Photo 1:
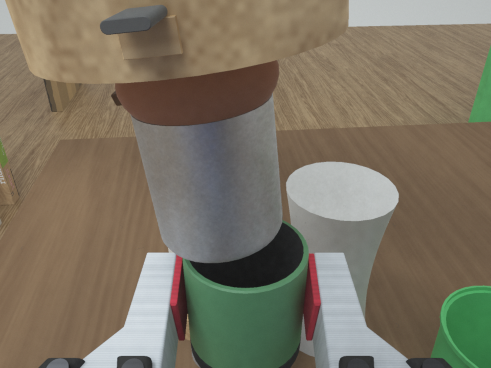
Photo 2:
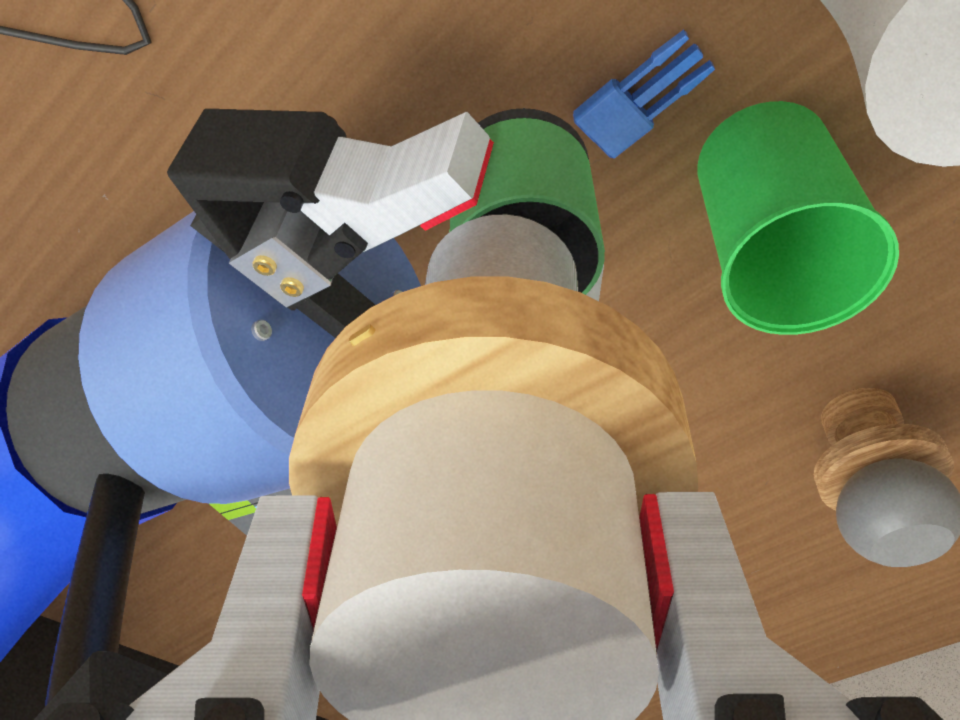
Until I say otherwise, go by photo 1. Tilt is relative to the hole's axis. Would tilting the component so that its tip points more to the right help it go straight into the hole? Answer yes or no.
no
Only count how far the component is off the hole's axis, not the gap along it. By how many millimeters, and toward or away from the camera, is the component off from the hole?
2.1 mm toward the camera.
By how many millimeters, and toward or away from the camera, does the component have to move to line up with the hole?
2.1 mm away from the camera.
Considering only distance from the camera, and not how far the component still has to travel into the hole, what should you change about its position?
Move it farther from the camera
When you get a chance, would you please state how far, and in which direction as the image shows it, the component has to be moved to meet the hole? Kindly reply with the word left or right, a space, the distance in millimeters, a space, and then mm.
right 5.6 mm
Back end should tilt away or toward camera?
toward
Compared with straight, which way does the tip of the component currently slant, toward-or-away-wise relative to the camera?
Toward the camera
